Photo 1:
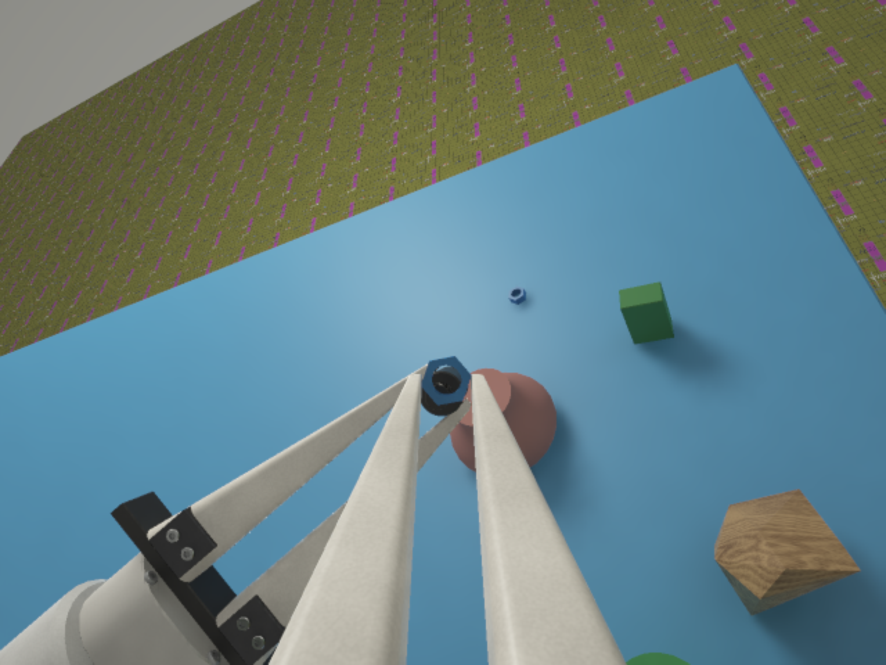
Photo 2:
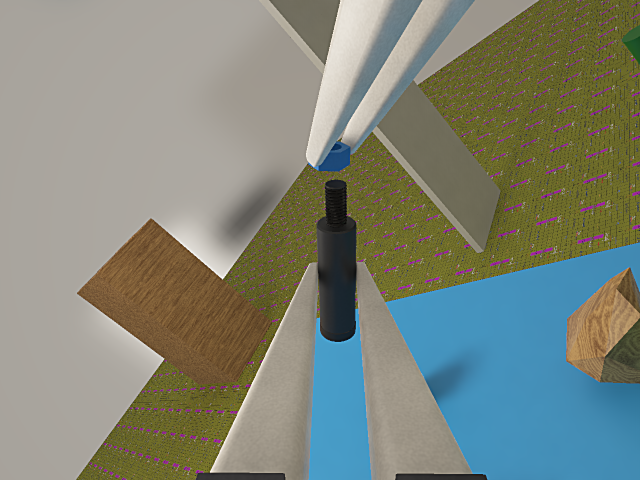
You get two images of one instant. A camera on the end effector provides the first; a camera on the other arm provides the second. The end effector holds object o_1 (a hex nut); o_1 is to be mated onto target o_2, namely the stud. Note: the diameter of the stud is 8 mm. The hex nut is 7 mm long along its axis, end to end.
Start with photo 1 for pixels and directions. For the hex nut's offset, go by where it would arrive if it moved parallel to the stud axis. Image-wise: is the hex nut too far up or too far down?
Too far up
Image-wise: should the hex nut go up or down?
Down
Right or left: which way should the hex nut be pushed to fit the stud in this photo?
It should be pushed to the left.
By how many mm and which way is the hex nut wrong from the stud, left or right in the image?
3.1 mm right
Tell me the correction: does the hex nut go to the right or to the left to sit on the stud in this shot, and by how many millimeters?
To the left, 3.1 millimeters
